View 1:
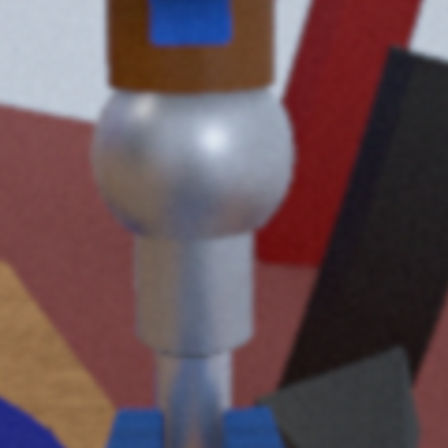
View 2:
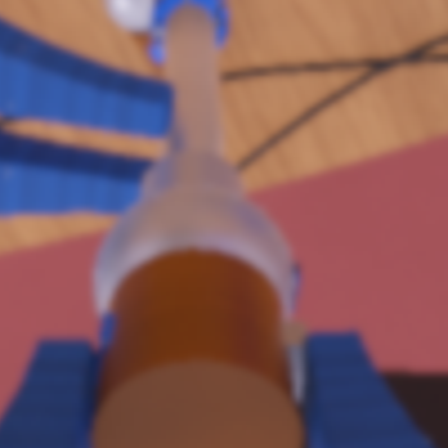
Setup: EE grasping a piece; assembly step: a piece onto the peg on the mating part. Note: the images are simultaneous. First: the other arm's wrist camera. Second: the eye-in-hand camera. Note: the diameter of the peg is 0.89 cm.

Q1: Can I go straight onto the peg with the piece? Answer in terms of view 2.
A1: Yes. It's lined up and straight, so push it straight on.
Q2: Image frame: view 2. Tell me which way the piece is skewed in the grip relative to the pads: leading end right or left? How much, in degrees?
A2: 0 deg
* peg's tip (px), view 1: (192, 343)
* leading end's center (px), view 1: (194, 334)
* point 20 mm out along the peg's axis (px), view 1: (190, 176)
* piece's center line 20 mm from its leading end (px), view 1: (192, 165)
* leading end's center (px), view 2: (192, 194)
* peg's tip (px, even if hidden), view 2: (192, 188)
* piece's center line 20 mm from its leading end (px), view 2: (194, 276)
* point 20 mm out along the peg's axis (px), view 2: (194, 269)
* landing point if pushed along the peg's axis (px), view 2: (192, 190)
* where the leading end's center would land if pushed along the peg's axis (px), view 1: (194, 343)
